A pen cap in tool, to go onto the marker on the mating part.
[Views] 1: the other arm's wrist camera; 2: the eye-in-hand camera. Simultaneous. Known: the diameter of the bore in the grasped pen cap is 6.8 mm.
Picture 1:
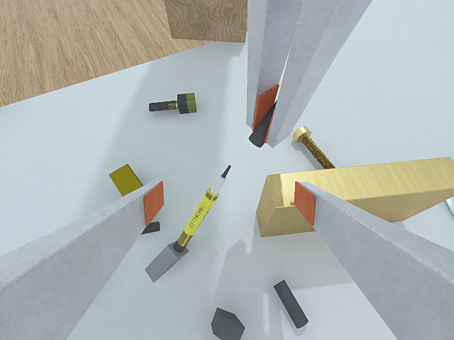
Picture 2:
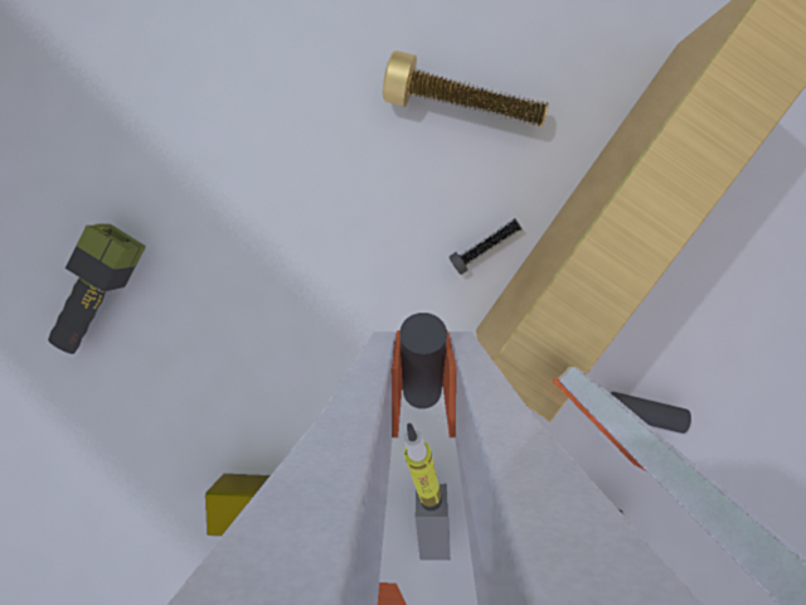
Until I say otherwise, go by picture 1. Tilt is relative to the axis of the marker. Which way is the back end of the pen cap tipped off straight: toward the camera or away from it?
The back end is tipped toward the camera.
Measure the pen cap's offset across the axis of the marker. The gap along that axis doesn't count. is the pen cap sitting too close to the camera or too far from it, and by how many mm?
too close to the camera, 1.8 mm
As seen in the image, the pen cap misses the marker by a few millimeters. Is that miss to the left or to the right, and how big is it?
To the right, 5.7 mm
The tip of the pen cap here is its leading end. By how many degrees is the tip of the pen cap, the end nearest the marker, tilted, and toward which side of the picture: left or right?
5° to the left
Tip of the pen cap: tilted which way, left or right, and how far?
5° to the left
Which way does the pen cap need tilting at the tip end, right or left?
Right
